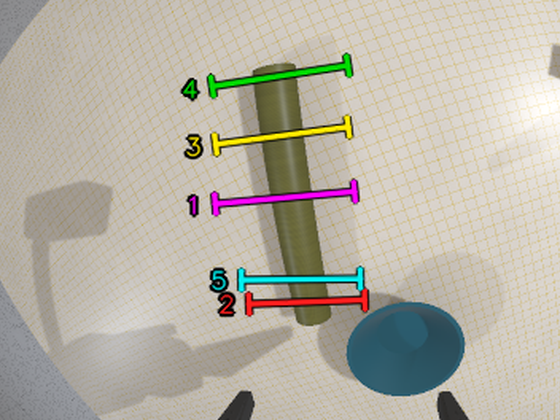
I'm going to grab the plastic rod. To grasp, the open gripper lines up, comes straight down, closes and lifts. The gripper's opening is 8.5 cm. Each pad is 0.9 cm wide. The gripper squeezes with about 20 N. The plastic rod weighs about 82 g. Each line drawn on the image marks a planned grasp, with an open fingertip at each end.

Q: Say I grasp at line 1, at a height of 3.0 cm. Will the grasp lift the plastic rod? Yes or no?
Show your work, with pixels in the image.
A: Open fingertips: [215, 203] and [354, 191]
Way in: clear.
Between the pads: nothing. They close 0.3 cm short of it.
Answer: No
